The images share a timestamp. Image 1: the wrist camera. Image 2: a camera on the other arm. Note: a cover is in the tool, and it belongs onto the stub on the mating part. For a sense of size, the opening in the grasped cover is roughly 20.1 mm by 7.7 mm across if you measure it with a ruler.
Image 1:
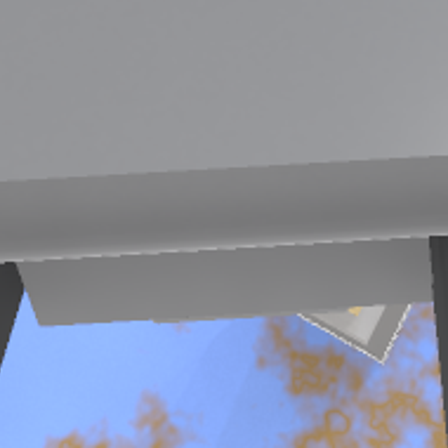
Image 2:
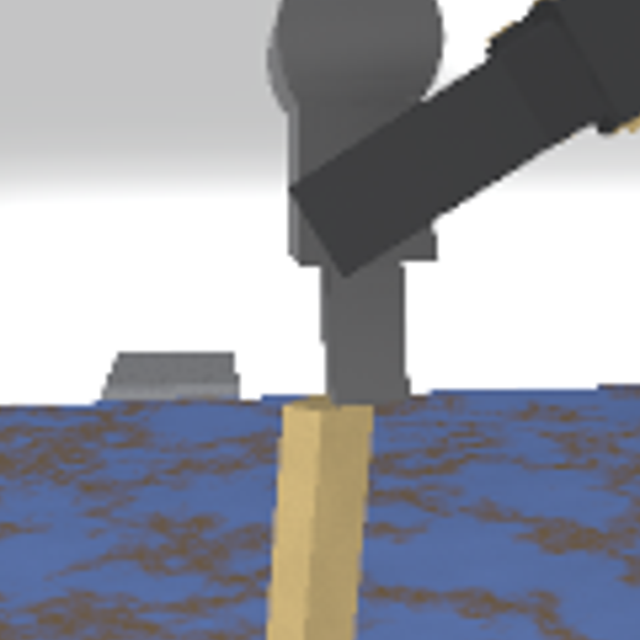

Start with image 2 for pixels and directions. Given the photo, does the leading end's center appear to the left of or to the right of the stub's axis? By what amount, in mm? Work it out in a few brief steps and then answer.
Leading end at (365, 394), stub at (330, 399)
Gap along the axis ≈ 2.0 mm
Pushed straight on, it lands at (364, 406)
Its miss has a component of 34.2 px to the right
Scale that way ≈ 5.94 px/mm
Offset = 34.2 / 5.94 = 5.8 mm
=> Right, 5.8 mm
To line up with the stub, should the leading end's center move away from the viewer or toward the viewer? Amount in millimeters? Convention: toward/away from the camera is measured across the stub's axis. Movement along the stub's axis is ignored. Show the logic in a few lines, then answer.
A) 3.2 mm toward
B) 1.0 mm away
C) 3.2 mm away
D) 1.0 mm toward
Leading end at (365, 394), stub at (330, 399)
Gap along the axis ≈ 2.0 mm
Pushed straight on, it lands at (364, 406)
Its miss has a component of 4.1 px toward the viewer
Scale that way ≈ 1.3 px/mm
Offset = 4.1 / 1.3 = 3.2 mm
=> C
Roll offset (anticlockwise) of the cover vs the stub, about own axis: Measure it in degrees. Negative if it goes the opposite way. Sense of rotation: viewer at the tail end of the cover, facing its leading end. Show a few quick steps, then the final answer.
Across its leading end, its midline runs from (328, 397) to (402, 392)
Matched to the stub, that would run from (332, 394) to (399, 395)
So it's rolled about 32° anticlockwise
=> 32
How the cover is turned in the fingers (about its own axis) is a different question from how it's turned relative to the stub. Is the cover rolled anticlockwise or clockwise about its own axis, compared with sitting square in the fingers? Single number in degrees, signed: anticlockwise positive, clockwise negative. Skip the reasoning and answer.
3
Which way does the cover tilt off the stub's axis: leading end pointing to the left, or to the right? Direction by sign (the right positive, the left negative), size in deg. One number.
8
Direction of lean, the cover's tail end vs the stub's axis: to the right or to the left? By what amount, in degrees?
Left, 8°
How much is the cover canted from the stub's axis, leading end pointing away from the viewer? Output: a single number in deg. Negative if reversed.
-4
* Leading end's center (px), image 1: (250, 267)
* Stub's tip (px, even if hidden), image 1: (279, 223)
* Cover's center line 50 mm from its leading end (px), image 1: (214, 122)
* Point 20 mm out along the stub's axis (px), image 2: (340, 281)
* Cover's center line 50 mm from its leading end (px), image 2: (349, 86)
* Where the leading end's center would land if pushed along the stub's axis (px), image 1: (252, 268)
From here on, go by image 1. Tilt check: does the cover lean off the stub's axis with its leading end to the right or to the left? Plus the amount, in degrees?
Left, 5°
